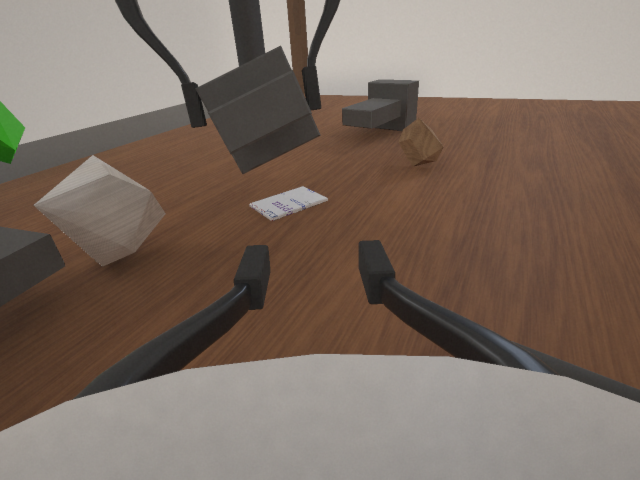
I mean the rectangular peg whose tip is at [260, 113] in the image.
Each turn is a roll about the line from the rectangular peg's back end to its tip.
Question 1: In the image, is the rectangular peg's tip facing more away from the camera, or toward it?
Toward

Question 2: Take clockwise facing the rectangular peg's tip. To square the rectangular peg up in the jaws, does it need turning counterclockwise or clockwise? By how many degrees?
17 degrees clockwise

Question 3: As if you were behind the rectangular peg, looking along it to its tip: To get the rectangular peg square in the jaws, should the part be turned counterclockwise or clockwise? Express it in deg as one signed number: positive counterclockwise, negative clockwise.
17
